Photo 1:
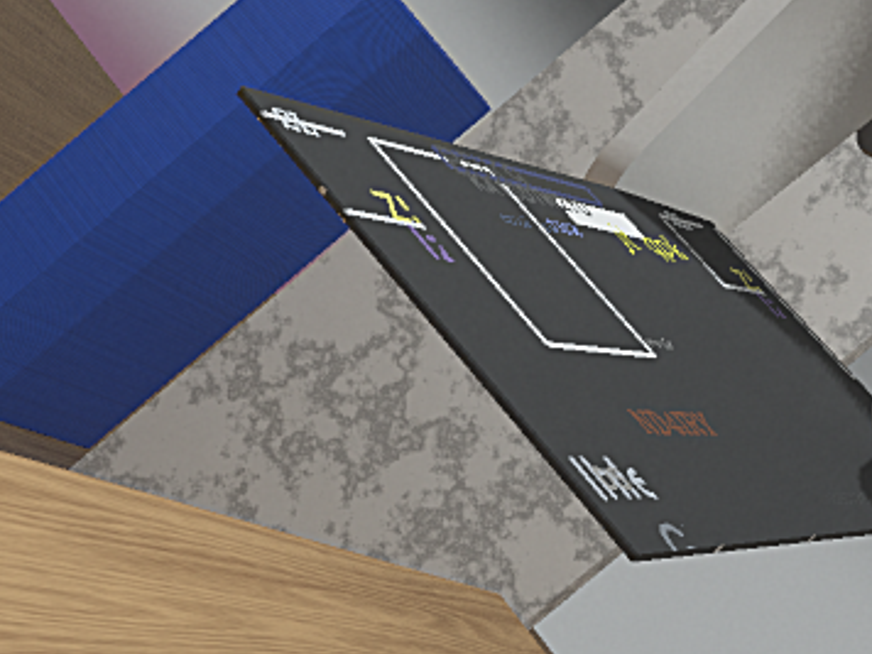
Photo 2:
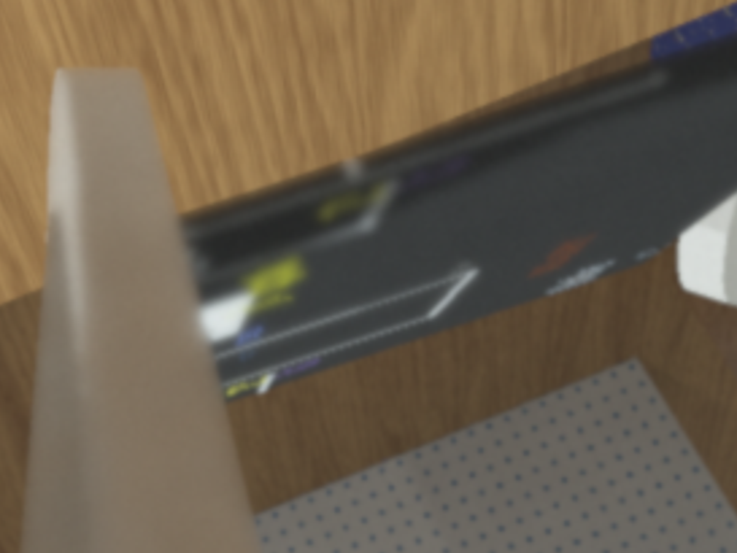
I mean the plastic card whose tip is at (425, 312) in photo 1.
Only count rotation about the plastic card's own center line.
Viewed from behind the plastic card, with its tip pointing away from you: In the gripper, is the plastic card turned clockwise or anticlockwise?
anticlockwise

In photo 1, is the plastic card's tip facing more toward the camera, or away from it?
toward

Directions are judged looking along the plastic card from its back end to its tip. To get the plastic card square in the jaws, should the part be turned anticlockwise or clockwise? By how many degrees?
17 deg clockwise
